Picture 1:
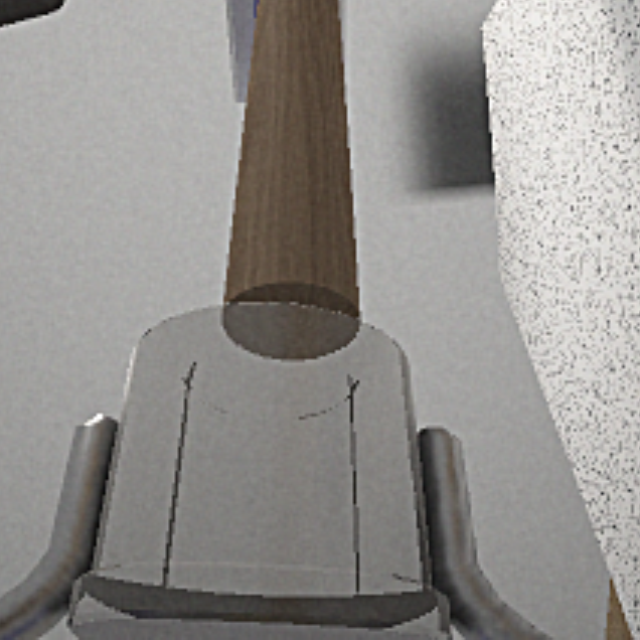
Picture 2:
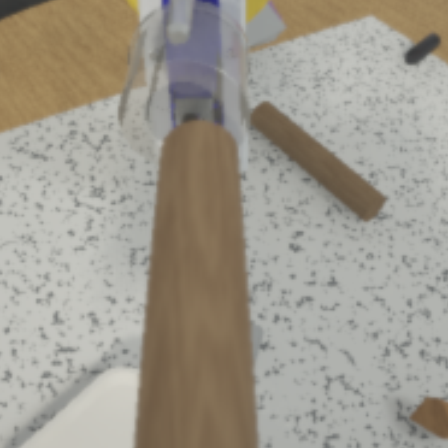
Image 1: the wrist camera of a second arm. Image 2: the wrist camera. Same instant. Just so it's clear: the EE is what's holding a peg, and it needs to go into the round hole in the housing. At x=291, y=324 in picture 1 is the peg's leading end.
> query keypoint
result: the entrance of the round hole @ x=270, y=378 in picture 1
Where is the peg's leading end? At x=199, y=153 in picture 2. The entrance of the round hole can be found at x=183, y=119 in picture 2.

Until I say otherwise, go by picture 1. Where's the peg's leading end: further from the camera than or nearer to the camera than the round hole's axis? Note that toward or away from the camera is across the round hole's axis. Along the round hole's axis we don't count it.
Further
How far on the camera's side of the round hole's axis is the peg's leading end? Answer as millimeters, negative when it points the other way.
-4
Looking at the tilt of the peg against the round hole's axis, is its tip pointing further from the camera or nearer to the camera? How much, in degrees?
Nearer, 1°
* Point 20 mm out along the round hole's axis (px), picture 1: x=275, y=261
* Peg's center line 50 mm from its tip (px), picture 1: x=296, y=110
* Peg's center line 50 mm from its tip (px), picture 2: x=197, y=315
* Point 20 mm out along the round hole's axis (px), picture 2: x=179, y=166
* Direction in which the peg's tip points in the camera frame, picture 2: [-0.01, -0.52, 0.85]
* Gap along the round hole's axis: 12 mm
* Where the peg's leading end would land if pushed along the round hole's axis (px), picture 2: x=200, y=126
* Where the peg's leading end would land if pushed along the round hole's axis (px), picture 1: x=289, y=395
